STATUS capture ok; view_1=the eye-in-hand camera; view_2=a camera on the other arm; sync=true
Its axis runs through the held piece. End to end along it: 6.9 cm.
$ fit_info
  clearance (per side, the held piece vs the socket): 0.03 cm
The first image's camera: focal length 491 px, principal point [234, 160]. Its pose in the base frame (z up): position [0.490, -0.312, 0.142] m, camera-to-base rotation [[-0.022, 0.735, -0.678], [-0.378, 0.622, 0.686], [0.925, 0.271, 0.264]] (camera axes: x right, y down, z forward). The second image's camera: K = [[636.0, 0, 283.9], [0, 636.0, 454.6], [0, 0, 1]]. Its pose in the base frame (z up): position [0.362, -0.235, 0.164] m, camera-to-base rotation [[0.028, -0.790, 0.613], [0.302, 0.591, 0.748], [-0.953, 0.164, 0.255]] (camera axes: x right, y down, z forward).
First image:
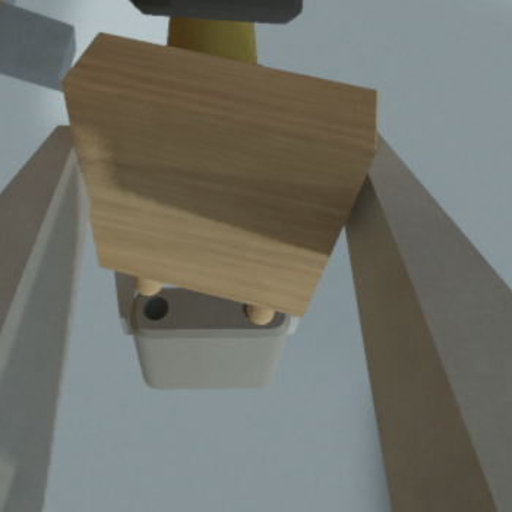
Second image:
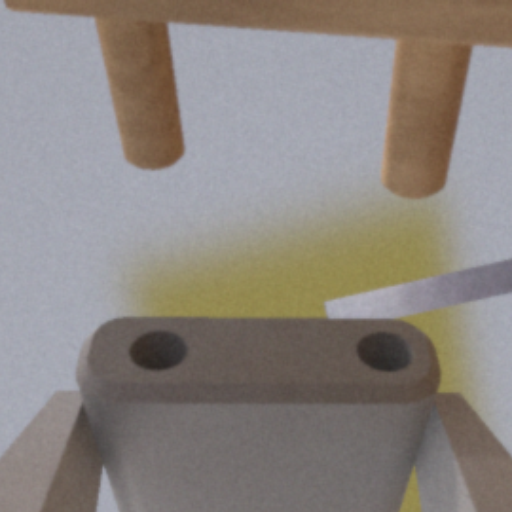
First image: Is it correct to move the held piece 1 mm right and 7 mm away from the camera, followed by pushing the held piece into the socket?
Not yet. Swing the held piece's back end 2° left, pivoting on its tip. Twist it 14° counterclockwise, as seen from its back end. Then make that move, and push it straight in.

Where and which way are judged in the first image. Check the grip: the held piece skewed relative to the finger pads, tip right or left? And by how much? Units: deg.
4° left

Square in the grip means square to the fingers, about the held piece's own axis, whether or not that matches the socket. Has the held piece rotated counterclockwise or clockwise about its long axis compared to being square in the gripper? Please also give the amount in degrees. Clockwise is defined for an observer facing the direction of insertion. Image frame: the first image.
14° clockwise
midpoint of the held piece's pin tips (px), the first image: [203, 298]
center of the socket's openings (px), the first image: [205, 308]
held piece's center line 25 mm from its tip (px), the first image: [209, 244]
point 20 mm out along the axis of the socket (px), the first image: [206, 273]
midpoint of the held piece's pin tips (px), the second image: [280, 170]
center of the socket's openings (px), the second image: [272, 350]
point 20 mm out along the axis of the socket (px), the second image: [275, 208]
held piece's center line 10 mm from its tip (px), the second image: [278, 72]
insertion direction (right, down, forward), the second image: [-0.03, 0.61, 0.79]
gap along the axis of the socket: 20 mm
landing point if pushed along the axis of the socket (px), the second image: [276, 314]
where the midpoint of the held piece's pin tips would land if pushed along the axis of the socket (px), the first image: [203, 331]

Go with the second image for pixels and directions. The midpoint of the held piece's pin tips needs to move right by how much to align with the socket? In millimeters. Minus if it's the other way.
0

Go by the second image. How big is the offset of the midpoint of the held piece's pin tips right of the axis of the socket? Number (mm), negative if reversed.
0

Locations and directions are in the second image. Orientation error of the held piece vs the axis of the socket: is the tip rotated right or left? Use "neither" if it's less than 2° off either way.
right

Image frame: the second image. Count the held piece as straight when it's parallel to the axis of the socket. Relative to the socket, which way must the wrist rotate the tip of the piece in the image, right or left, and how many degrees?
Left, 2 degrees
